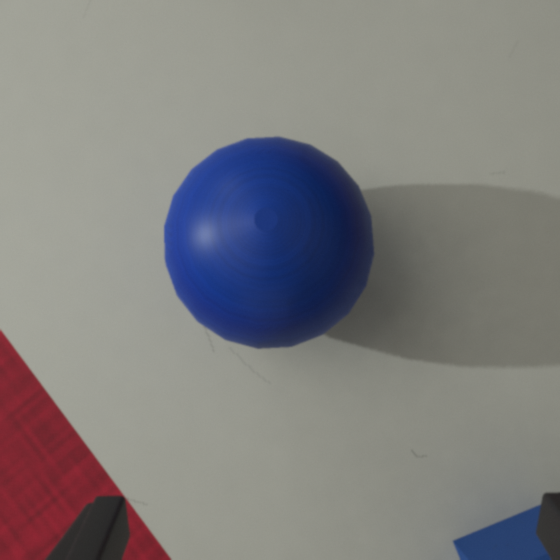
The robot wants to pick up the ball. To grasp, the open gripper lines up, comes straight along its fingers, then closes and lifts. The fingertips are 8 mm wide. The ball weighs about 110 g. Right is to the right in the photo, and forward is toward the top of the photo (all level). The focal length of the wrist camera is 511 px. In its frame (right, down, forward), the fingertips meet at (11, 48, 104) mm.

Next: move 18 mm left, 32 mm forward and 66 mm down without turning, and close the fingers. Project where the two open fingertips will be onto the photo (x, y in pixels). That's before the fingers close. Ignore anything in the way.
(136, 350) and (382, 347)

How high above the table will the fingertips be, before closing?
35 mm

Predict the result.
A finger catches its edge, and pushes it aside.
